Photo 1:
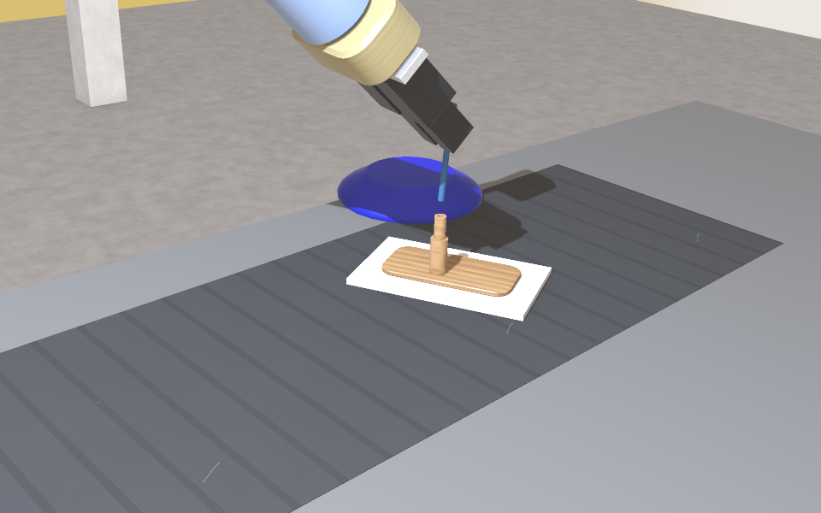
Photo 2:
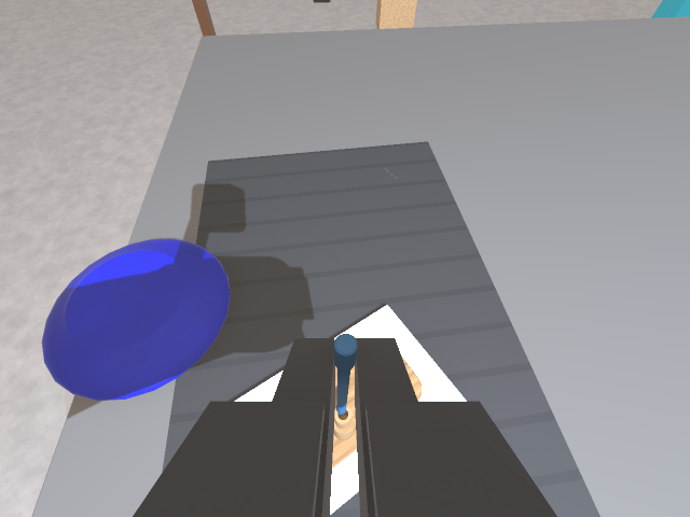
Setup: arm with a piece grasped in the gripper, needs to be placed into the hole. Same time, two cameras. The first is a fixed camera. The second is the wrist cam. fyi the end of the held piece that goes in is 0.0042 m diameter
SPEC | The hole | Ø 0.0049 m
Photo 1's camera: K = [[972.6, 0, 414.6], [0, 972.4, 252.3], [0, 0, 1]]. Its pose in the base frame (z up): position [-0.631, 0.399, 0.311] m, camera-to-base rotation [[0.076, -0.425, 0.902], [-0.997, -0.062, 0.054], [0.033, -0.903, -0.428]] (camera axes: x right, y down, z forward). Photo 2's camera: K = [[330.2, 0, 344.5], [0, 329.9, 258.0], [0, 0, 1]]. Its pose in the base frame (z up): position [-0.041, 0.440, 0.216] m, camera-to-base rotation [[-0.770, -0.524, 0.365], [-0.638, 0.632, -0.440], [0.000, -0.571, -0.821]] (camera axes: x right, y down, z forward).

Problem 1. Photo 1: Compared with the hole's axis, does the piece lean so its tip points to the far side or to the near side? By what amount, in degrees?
1° to the near side
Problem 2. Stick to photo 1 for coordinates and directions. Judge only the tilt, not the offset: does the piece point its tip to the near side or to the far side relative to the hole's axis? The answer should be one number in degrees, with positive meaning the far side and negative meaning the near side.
-1
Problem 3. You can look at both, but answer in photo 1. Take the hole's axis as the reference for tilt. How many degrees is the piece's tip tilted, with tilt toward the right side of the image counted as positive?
-4°
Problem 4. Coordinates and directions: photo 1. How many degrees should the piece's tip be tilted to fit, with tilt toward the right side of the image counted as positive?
4°
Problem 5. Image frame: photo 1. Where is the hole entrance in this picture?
[440, 215]
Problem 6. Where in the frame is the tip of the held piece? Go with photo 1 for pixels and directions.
[440, 201]
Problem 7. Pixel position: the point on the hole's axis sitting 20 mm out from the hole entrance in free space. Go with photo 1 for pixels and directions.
[441, 188]
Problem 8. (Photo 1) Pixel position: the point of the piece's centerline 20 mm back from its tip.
[444, 173]
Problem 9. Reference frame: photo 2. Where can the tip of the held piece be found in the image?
[341, 409]
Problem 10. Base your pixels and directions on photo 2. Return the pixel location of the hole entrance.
[343, 414]
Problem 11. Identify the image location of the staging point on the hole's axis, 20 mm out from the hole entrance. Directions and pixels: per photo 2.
[342, 405]
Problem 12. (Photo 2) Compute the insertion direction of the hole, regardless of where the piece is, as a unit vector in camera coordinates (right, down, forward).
[0.00, 0.57, 0.82]
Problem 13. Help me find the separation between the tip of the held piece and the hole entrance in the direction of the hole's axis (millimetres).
10.7
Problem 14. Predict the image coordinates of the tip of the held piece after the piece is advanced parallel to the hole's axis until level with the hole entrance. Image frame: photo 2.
[341, 414]
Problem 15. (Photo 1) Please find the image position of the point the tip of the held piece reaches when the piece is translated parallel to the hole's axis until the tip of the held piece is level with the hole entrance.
[440, 215]
